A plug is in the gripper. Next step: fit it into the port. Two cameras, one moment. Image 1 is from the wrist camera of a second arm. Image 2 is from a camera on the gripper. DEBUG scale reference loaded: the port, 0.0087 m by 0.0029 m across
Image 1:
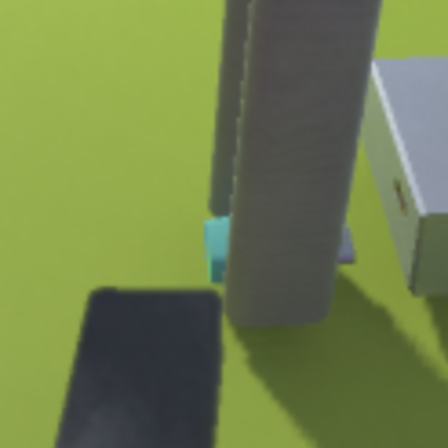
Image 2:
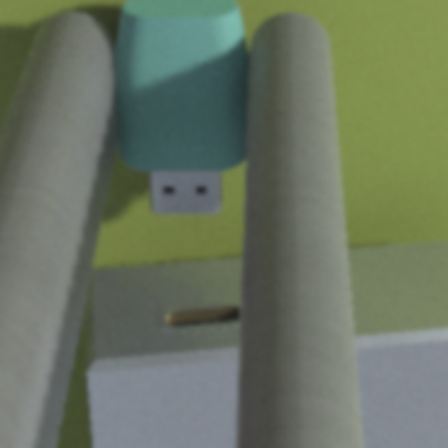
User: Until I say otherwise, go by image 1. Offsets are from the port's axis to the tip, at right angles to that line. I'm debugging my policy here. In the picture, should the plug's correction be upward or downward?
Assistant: Upward
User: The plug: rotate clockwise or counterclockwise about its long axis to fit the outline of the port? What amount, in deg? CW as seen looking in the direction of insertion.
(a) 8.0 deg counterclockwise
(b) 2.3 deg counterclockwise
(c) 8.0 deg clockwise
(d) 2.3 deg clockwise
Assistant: a
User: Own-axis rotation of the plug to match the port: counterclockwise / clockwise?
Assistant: counterclockwise
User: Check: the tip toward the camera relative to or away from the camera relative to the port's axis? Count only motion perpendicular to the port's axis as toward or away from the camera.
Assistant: away
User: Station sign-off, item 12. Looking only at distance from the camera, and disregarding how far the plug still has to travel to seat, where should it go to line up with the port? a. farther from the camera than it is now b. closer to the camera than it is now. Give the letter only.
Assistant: b
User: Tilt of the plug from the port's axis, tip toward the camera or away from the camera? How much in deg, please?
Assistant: toward, 1.0 deg
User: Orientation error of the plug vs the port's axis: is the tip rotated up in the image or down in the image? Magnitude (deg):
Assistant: up, 0.5 deg
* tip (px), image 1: (351, 244)
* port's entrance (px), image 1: (400, 196)
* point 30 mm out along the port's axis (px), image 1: (228, 202)
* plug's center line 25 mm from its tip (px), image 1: (209, 251)
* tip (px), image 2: (186, 209)
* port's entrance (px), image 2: (205, 316)
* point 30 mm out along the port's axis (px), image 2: (198, 75)
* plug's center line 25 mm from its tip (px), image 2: (180, 7)
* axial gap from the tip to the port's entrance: 8 mm
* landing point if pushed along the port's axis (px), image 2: (188, 267)
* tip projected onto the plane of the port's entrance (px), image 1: (396, 242)
